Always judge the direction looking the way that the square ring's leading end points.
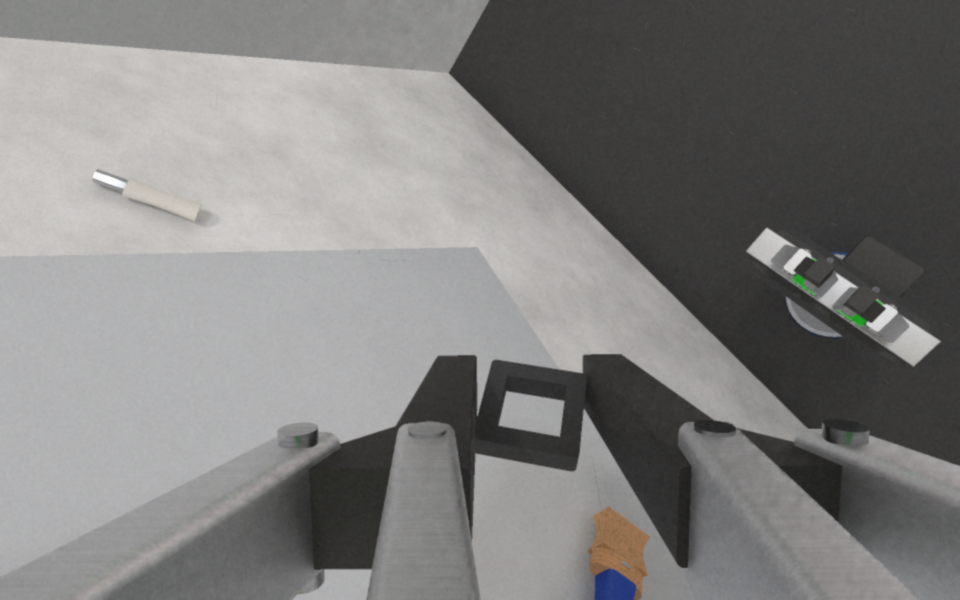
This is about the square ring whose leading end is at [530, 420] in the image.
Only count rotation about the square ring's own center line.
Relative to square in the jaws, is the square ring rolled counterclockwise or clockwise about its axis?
Clockwise

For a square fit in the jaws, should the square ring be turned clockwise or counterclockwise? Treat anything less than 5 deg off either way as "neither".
Counterclockwise
